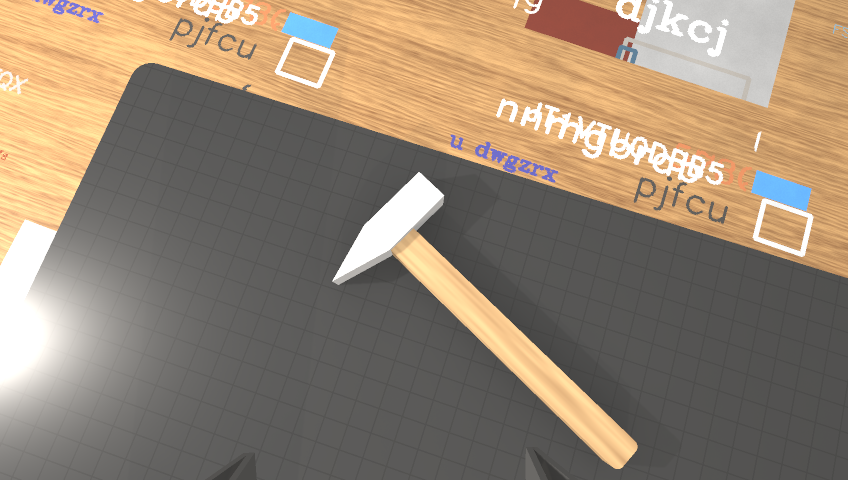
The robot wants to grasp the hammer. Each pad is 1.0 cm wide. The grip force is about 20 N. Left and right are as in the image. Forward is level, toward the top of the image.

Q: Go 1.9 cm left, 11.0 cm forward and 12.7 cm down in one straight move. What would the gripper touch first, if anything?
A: Nothing
